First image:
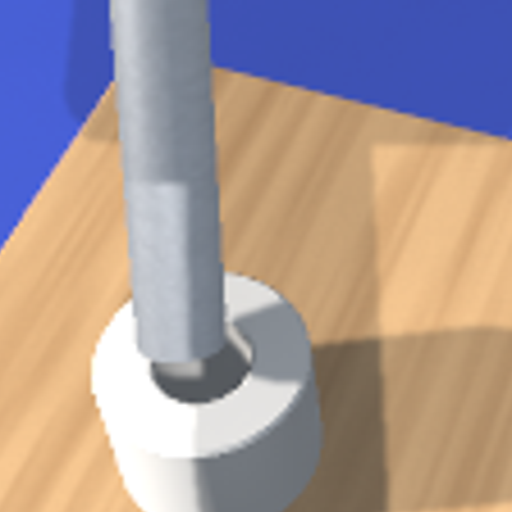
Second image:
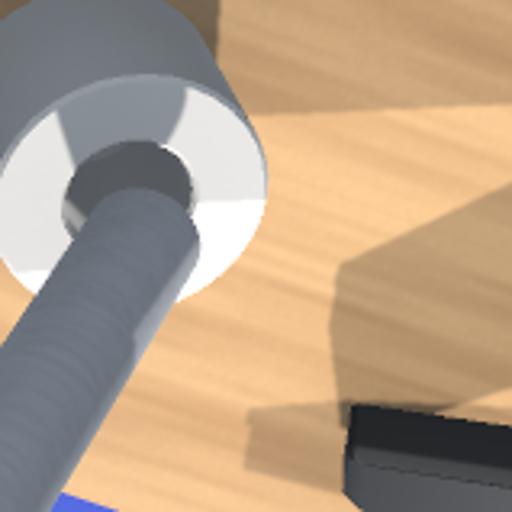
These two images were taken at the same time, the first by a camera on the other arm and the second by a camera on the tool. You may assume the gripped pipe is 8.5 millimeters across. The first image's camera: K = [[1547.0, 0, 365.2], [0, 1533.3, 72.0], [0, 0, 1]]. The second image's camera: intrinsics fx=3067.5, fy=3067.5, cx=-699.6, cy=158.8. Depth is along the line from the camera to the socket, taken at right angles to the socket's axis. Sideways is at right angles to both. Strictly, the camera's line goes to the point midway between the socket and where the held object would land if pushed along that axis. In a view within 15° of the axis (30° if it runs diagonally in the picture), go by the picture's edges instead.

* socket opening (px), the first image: x=201, y=357
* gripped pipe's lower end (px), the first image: x=181, y=341
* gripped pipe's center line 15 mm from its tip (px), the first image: x=171, y=193
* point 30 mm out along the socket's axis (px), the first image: x=155, y=156
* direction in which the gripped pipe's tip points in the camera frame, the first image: [0.02, 0.95, 0.30]
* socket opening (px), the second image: x=129, y=199
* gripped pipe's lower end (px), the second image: x=143, y=239
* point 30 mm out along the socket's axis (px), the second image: x=235, y=421
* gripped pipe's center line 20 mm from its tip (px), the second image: x=65, y=362
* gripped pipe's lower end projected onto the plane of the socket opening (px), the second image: x=132, y=216
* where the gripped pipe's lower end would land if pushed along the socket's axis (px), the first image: x=186, y=361

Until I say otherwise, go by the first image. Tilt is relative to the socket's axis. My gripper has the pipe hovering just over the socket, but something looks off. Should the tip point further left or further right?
Further right.

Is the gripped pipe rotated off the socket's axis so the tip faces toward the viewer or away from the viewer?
toward
